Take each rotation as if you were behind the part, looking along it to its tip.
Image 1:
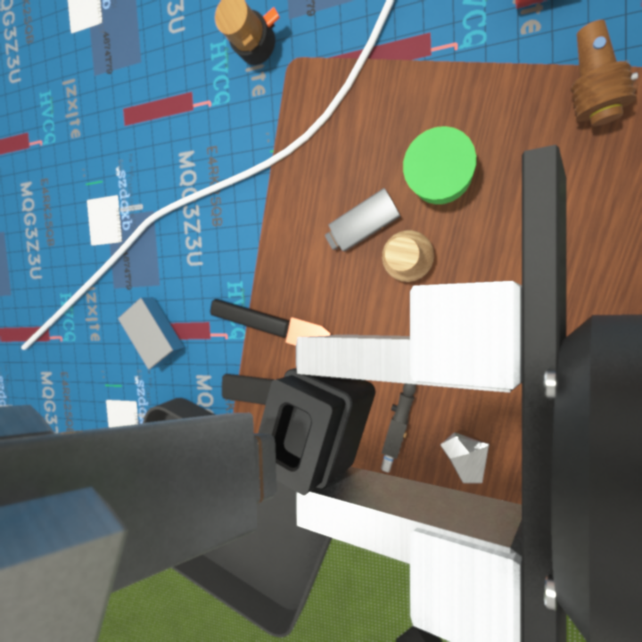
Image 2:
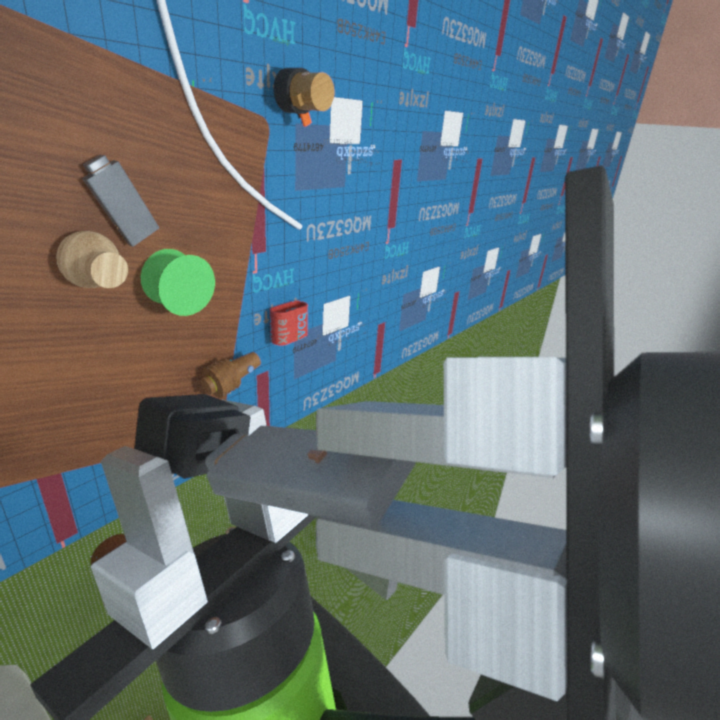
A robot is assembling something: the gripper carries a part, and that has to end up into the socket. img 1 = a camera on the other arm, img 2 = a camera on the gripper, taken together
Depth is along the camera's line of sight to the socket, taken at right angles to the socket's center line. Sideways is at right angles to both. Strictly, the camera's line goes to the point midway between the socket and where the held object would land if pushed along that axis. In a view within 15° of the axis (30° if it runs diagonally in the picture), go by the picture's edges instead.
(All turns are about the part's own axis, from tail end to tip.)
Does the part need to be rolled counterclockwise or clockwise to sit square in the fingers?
clockwise
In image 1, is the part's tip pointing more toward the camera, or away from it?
away
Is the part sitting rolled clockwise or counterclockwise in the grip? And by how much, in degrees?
counterclockwise, 27 deg
